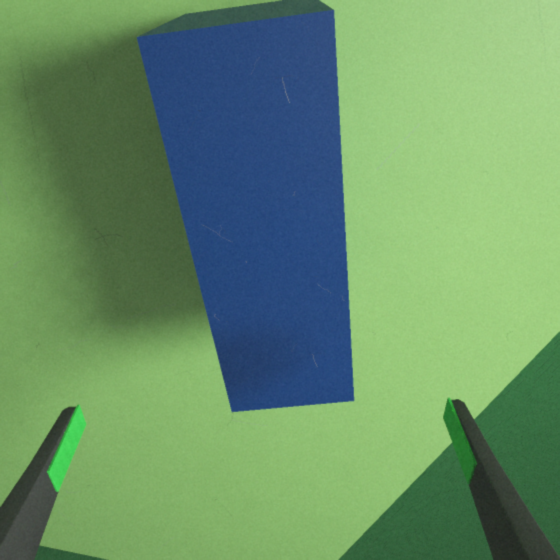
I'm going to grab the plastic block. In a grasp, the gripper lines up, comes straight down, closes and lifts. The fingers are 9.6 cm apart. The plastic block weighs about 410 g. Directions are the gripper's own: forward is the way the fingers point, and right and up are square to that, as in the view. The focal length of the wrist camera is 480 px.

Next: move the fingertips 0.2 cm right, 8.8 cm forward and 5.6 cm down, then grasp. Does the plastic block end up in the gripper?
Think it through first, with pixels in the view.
Open fingertips: (175, 353) and (374, 349)
Their height above the table: 2.5 cm
Way in: clear.
Between the pads: nothing. They close 0.8 cm to the side of it.
Answer: No.

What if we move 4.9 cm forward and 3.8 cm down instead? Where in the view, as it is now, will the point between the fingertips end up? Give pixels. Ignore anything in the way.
(269, 382)

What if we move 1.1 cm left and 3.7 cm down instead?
(231, 495)

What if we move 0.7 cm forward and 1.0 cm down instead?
(265, 415)

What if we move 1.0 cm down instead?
(265, 436)

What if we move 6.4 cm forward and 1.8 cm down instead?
(268, 317)

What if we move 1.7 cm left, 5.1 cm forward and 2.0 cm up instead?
(212, 252)

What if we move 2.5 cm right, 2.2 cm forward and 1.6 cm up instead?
(351, 310)

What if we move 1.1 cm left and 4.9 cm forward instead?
(236, 304)
